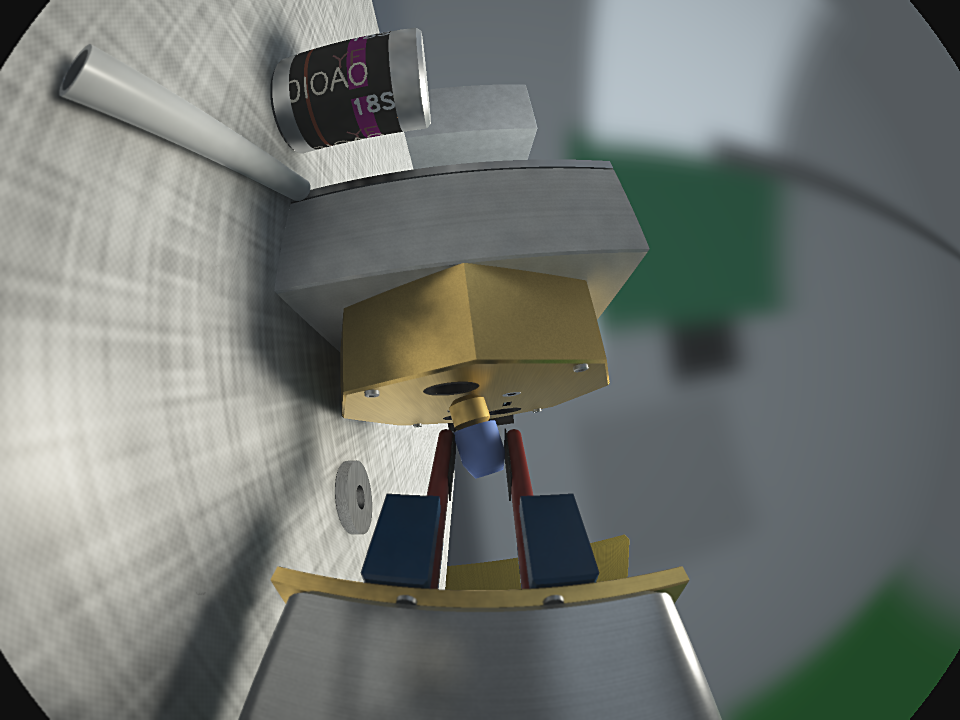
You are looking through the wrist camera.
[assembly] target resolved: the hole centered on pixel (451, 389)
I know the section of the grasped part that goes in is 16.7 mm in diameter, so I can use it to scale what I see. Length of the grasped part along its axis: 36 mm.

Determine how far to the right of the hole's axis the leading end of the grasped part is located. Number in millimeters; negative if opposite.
5.3
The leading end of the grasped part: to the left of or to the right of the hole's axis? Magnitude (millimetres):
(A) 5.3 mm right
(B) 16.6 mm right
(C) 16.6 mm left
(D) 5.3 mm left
A
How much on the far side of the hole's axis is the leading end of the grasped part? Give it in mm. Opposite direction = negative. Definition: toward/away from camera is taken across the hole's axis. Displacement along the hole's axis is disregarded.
16.7
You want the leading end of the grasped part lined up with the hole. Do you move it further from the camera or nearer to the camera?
Nearer
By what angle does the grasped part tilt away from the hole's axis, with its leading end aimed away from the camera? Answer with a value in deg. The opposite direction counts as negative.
1
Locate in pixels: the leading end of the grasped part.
(464, 398)
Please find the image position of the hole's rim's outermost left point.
(430, 391)
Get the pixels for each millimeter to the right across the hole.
2.4
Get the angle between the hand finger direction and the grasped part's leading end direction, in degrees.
56°
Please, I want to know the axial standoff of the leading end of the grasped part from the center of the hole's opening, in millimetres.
1.2 mm
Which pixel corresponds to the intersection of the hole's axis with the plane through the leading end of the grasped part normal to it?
(451, 391)
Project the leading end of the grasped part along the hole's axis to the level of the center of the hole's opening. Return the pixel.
(464, 395)
